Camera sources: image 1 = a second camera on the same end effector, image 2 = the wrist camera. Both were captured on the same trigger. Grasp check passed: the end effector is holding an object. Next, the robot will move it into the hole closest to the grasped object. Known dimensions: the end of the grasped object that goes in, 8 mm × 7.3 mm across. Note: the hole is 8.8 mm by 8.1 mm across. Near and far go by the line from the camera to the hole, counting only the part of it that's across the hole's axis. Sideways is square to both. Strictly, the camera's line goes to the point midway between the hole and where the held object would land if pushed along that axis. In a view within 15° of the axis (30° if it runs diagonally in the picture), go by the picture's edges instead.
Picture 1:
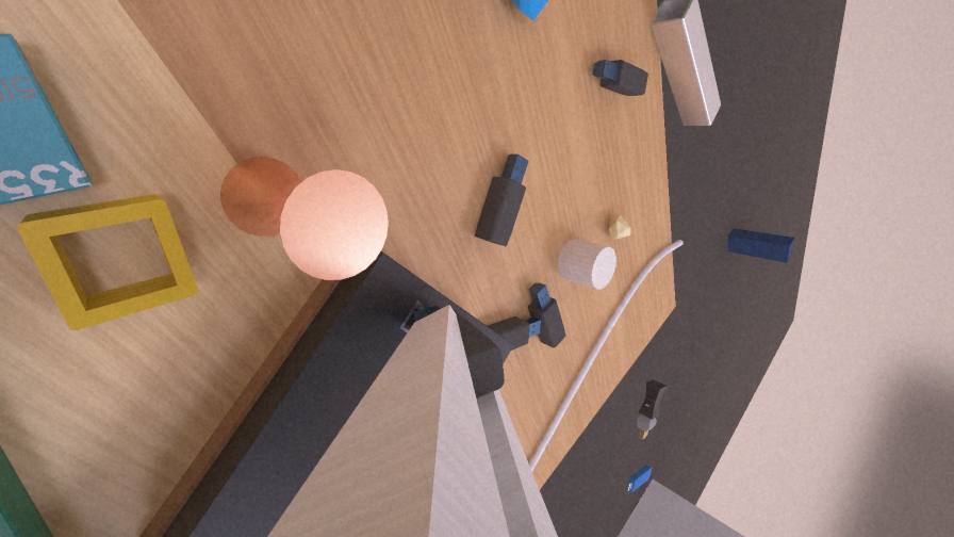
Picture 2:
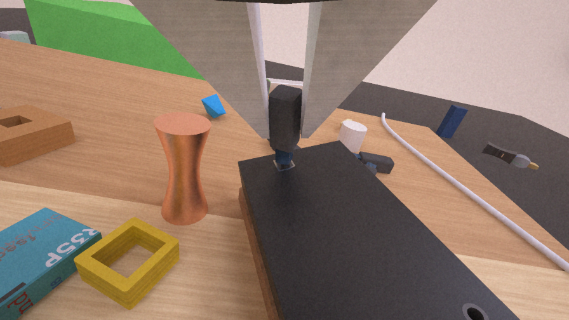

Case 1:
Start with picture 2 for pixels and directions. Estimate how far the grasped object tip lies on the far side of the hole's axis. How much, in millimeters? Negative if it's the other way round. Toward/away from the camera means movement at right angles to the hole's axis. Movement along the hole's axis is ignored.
2
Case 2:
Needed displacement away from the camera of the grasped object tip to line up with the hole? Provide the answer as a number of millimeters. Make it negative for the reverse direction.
-2
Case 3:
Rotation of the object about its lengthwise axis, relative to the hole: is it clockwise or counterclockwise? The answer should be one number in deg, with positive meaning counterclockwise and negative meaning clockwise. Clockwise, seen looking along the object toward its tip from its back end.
-42.3
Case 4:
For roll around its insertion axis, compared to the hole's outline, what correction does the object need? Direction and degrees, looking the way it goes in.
Counterclockwise 42.3°
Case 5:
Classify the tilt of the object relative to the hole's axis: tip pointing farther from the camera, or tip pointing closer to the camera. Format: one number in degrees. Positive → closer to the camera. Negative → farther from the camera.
-8.0
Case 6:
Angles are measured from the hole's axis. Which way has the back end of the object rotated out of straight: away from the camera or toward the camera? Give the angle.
Toward the camera, 8.0°
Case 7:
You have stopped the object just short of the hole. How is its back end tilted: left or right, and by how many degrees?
Right, 2.3°
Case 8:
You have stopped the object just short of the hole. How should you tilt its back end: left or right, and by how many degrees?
Left, 2.3°
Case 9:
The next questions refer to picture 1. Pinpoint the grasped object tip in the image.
(426, 318)
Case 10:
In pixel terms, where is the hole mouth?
(419, 321)
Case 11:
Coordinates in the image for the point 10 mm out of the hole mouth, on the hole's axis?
(432, 328)
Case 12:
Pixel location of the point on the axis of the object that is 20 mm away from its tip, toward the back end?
(449, 341)
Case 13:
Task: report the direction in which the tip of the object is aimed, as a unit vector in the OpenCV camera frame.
[-0.44, -0.24, 0.87]
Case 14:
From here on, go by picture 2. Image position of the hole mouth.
(284, 164)
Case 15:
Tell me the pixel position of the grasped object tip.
(284, 159)
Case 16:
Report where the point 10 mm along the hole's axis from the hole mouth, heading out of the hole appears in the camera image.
(283, 148)
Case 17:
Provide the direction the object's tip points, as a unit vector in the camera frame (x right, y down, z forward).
[-0.01, 0.72, 0.69]
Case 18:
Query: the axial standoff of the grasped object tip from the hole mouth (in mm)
1
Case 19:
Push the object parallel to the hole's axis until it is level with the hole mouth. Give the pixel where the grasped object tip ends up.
(284, 161)
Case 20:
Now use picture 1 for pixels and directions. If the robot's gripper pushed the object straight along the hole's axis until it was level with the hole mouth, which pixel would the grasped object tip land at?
(424, 317)
